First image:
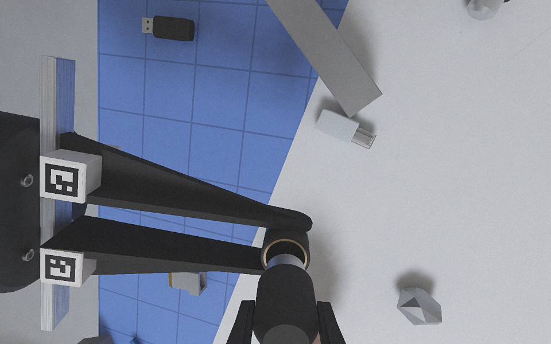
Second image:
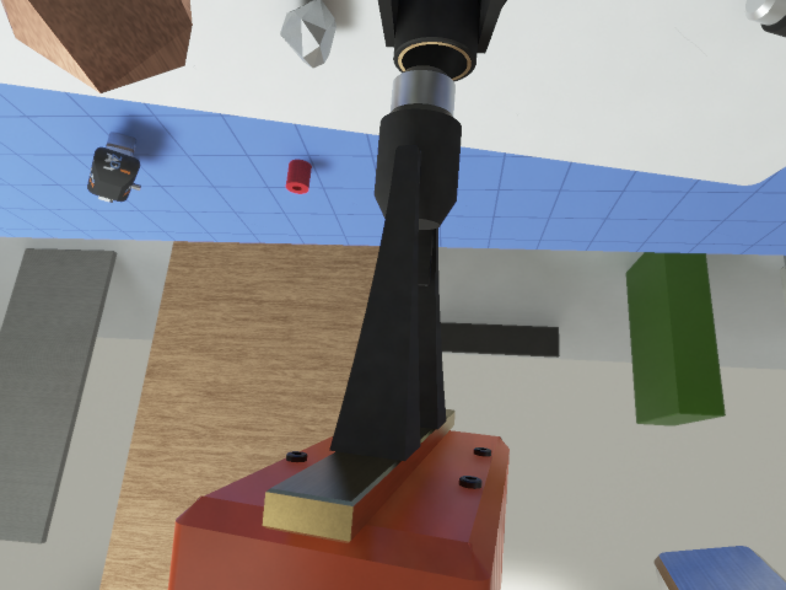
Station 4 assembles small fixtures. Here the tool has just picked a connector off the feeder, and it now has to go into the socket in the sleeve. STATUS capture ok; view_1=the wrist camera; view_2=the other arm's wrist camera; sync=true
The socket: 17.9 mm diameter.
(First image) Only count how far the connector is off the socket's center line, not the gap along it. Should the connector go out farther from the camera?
No
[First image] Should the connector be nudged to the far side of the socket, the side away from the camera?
No
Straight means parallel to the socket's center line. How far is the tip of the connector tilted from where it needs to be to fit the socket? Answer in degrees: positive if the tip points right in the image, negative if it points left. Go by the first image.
-2.0°
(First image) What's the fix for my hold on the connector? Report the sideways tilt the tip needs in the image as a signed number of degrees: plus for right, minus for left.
2.0°
